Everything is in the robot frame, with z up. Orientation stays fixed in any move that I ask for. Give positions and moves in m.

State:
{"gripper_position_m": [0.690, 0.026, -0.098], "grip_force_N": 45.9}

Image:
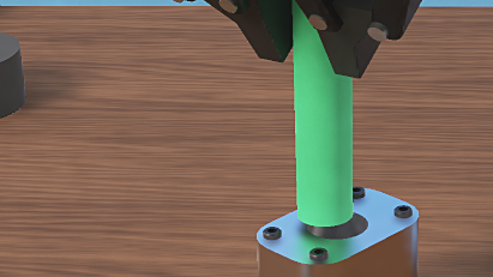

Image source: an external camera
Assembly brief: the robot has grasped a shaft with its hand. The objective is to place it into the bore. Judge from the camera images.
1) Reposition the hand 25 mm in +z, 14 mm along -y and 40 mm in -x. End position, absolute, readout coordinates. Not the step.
[0.650, 0.012, -0.073]
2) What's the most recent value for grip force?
45.9 N
